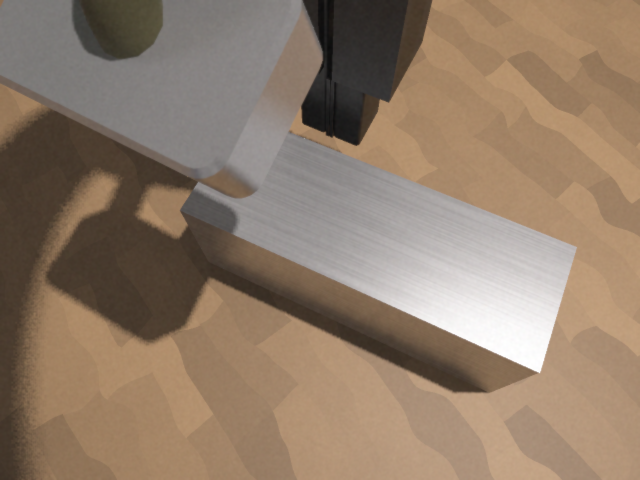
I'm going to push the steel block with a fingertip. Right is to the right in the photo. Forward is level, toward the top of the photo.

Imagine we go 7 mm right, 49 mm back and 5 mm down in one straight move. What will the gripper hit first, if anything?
The steel block
